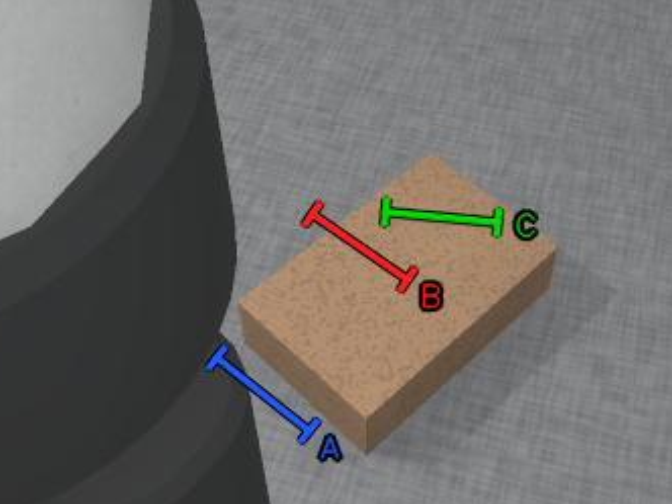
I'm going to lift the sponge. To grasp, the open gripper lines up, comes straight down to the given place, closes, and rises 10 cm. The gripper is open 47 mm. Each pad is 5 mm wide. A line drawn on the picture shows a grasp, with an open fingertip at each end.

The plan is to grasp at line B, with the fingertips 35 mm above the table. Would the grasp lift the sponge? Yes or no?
No
